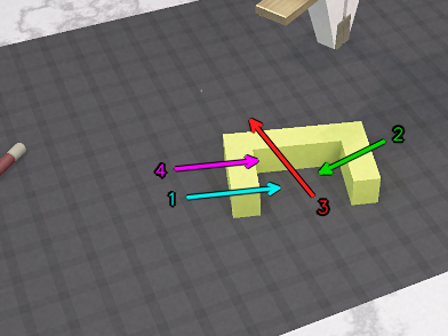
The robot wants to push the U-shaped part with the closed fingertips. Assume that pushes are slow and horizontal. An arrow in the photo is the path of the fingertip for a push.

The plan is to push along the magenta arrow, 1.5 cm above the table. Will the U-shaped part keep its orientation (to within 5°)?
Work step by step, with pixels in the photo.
The push goes from [176, 168] to [256, 160].
In the photo, it goes mostly right.
The center of mass is at [297, 161]. Projected to the push's height, it's at [297, 156].
The push's line passes through the center of mass.
Pushing right, through the center of mass, slides it with almost no turn.
Answer: Yes
